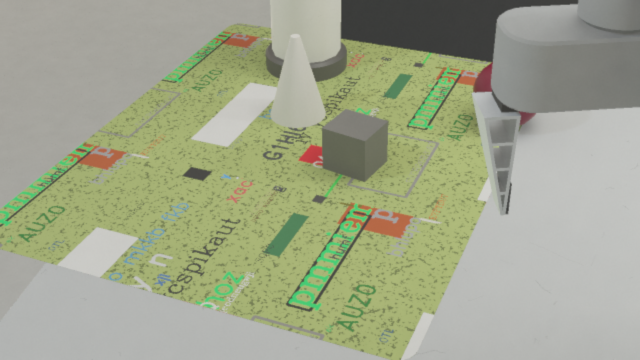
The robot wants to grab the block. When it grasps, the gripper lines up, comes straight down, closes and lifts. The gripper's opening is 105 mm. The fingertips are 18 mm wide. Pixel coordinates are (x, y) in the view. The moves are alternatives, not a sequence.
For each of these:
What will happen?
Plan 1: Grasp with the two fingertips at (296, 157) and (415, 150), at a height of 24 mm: It slips out as the fingers close.
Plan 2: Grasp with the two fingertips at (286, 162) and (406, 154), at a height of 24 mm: It slips out as the fingers close.
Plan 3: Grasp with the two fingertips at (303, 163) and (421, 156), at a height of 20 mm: It slips out as the fingers close.
